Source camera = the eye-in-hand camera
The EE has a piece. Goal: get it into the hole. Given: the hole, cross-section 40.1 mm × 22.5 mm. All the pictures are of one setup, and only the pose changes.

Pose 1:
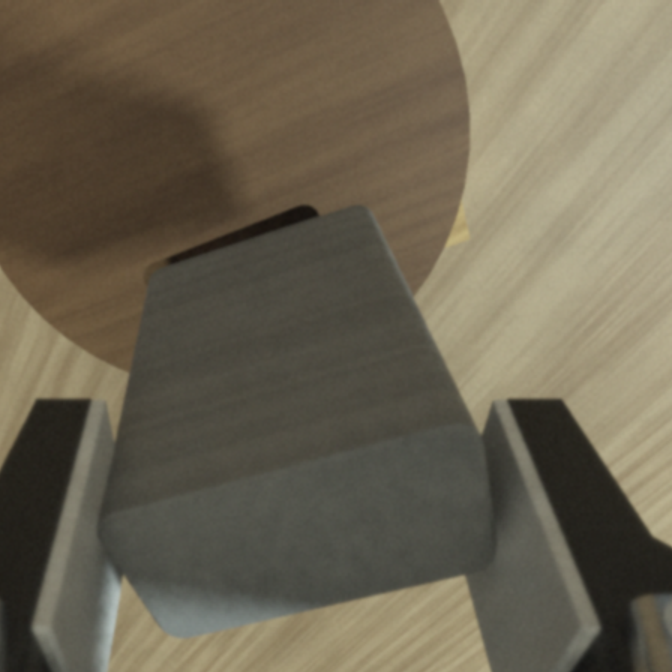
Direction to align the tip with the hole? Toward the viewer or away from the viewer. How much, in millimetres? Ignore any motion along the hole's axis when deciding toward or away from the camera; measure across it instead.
11 mm away
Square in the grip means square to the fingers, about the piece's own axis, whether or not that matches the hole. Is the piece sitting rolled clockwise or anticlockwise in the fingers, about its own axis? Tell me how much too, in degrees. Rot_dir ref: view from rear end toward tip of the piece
18.1° anticlockwise
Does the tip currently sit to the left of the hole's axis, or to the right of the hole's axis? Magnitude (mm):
6 mm right

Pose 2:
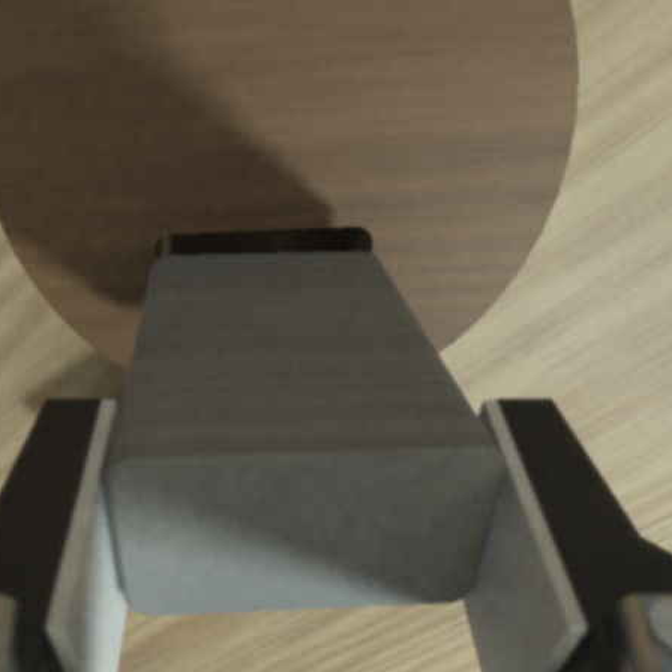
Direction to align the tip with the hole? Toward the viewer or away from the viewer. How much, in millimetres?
0 mm
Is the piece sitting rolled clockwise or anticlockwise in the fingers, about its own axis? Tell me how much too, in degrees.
0.1° anticlockwise
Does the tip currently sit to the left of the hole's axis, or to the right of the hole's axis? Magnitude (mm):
0 mm

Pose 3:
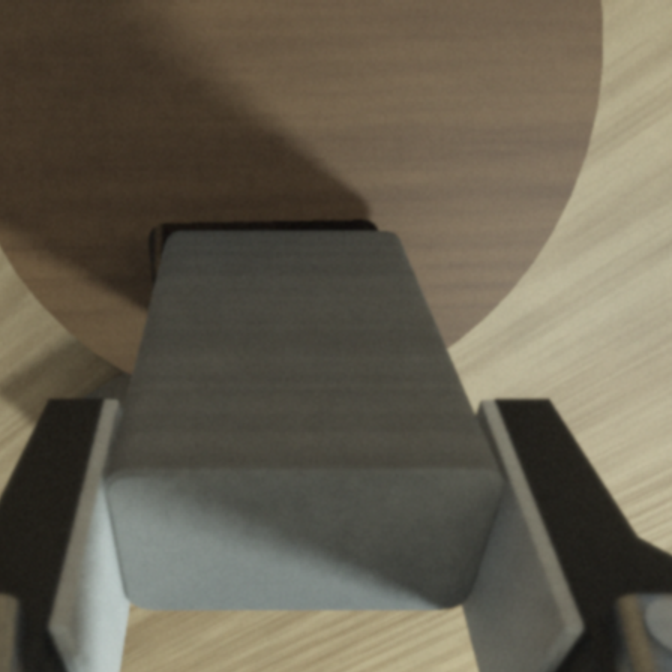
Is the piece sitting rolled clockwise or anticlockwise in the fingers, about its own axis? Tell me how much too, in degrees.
0.0°
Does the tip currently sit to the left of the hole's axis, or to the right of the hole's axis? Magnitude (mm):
3 mm right
